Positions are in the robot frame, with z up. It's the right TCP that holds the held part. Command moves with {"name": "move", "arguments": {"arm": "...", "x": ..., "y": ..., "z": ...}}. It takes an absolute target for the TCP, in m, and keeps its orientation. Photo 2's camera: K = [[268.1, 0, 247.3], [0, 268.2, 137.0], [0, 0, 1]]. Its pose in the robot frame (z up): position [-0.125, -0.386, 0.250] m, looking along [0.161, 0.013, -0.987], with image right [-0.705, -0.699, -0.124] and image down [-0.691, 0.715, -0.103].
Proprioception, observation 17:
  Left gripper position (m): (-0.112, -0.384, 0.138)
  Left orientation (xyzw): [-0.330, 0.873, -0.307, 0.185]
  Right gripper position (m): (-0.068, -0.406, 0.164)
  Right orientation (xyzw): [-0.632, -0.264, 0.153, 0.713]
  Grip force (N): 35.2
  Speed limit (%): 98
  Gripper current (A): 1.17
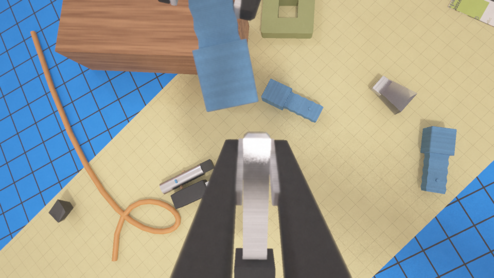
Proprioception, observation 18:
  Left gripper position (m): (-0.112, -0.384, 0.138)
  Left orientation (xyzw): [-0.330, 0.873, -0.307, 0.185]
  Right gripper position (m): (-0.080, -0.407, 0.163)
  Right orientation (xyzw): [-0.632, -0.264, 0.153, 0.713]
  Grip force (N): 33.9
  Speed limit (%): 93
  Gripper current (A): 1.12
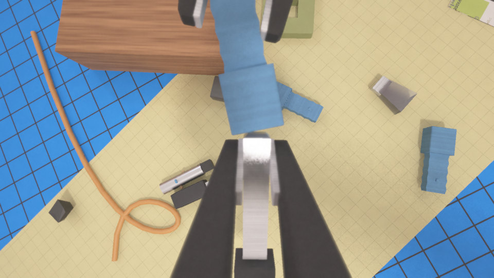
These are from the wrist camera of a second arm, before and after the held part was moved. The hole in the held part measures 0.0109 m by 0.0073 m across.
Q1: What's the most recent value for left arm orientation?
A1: [-0.330, 0.873, -0.307, 0.185]
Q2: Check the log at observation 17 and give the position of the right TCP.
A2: (-0.068, -0.406, 0.164)
